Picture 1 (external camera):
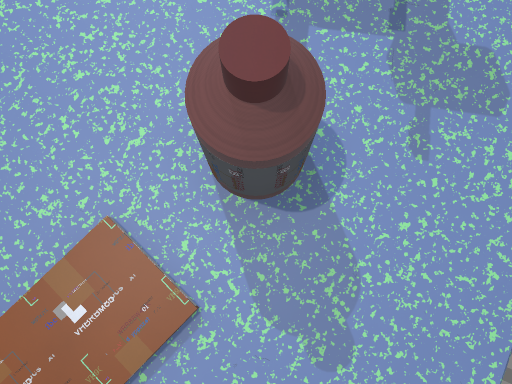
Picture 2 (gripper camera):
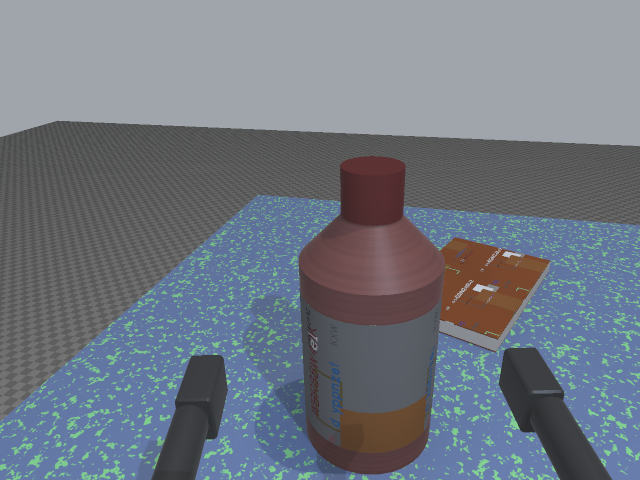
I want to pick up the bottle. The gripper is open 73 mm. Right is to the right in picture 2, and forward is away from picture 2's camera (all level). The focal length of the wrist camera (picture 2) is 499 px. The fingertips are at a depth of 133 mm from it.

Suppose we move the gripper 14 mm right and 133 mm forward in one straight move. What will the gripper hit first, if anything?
Nothing

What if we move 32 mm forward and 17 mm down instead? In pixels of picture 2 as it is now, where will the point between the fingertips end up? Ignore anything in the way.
(355, 347)

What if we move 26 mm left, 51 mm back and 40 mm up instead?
(206, 387)

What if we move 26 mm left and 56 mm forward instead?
(279, 270)

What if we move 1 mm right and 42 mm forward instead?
(356, 289)

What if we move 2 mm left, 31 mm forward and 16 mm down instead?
(348, 347)

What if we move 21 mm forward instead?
(357, 324)

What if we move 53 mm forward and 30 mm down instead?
(351, 341)

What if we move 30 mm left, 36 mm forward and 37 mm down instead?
(271, 387)
